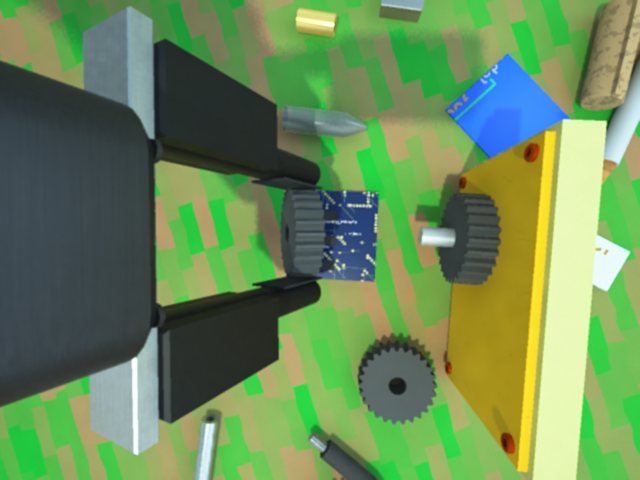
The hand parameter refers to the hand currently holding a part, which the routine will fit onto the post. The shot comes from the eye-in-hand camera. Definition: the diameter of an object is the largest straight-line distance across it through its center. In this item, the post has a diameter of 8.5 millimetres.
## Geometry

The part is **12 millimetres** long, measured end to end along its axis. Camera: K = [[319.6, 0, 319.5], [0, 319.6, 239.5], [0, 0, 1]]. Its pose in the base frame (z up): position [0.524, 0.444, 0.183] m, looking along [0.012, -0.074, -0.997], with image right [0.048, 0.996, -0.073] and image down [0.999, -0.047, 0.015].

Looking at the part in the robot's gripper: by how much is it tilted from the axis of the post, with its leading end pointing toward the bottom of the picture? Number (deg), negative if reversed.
-3.9
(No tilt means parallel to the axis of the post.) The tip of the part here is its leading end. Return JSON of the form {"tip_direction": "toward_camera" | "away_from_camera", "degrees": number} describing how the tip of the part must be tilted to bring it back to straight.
{"tip_direction": "toward_camera", "degrees": 20.4}
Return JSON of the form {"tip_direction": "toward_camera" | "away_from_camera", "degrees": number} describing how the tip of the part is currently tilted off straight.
{"tip_direction": "away_from_camera", "degrees": 20.4}
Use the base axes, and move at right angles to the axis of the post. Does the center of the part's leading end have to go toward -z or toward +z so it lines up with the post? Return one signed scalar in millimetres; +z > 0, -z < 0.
0
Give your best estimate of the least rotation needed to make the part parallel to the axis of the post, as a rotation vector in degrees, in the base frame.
[20, -2, -4]
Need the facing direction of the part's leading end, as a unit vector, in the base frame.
[0.04, 0.94, -0.35]
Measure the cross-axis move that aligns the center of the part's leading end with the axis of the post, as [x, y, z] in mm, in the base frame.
[-2.1, 0.2, -0.2]
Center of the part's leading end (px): (312, 233)
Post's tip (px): (420, 235)
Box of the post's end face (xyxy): [418, 226, 422, 245]
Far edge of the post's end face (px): (418, 235)
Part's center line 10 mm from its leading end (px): (291, 233)
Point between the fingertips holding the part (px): (307, 233)
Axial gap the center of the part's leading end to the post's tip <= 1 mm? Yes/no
No
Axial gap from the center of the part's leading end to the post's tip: 50 mm
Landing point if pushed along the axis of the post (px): (420, 240)
